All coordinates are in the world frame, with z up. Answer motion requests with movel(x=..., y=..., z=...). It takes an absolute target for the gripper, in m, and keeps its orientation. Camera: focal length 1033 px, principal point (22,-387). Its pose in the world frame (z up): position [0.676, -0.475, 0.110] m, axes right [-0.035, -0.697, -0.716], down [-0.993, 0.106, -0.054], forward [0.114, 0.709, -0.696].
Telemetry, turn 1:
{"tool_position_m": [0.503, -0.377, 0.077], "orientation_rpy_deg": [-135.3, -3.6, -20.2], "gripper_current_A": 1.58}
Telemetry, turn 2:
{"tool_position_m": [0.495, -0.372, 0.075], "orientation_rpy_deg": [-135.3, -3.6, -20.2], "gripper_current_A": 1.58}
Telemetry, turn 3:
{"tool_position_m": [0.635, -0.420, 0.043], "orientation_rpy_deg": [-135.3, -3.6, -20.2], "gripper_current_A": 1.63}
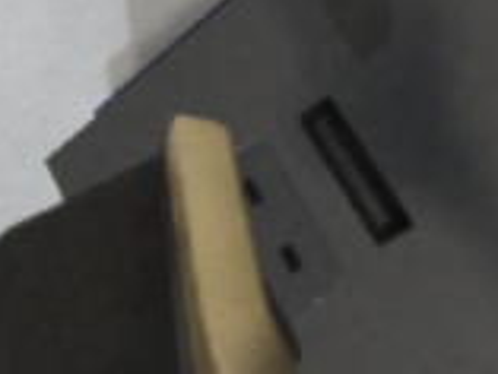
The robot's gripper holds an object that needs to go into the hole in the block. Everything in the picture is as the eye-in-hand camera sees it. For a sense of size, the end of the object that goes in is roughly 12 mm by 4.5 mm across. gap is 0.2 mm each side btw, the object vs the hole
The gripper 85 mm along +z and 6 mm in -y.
movel(x=0.635, y=-0.426, z=0.128)
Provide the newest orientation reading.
[-135.3, -3.6, -20.2]
